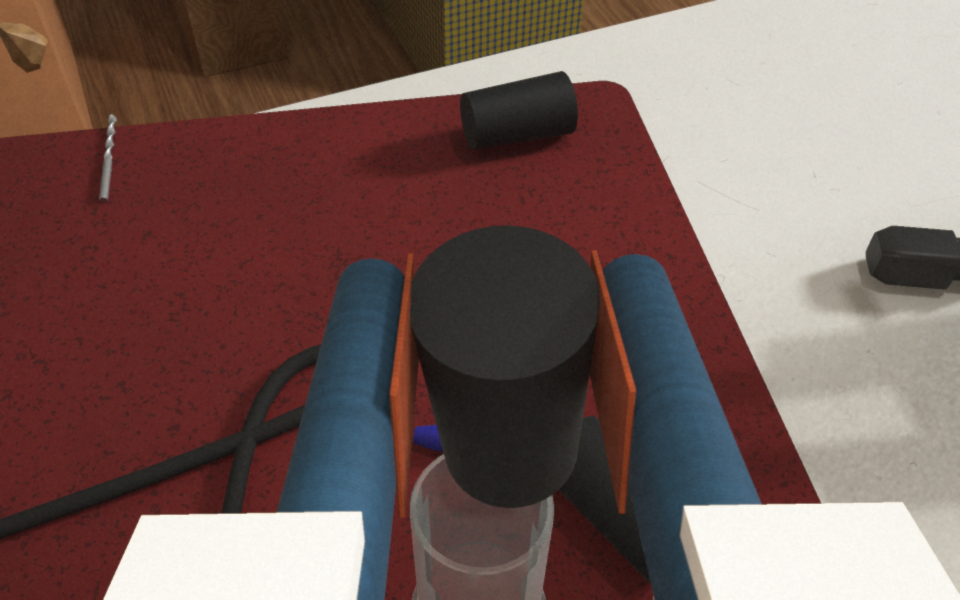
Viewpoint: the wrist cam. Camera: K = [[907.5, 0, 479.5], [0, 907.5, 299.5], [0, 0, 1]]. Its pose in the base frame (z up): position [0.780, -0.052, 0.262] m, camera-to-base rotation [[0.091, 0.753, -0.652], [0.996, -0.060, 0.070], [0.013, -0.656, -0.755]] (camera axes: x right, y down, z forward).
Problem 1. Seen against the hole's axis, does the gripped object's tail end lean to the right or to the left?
left
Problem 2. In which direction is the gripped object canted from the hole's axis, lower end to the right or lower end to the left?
right
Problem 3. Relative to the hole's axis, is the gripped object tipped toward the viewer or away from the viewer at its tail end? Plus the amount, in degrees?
toward, 4°
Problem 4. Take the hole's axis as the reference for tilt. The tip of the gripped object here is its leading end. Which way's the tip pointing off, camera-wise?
Away from the camera.
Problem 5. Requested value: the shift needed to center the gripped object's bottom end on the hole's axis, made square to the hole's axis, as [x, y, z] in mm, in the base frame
[-1.5, -4.8, 0.0]
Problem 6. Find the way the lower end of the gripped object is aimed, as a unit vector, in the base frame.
[-0.07, 0.07, -1.00]
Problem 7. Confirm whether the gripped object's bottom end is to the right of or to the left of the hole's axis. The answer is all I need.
right
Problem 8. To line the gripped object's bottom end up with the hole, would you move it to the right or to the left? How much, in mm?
left, 5 mm
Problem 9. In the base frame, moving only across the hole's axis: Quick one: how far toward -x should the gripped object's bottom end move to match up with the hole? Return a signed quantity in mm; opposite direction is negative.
1
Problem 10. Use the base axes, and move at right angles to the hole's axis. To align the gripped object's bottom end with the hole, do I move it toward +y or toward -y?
-y
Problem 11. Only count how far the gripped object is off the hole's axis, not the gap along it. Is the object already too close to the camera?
Yes
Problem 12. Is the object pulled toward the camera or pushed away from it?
pulled
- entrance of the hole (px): (482, 505)
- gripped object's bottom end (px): (510, 445)
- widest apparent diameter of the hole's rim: 131 px
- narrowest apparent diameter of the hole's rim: 118 px
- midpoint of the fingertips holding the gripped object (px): (502, 306)
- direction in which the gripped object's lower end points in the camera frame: [0.05, 0.60, 0.80]
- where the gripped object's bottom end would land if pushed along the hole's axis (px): (506, 509)
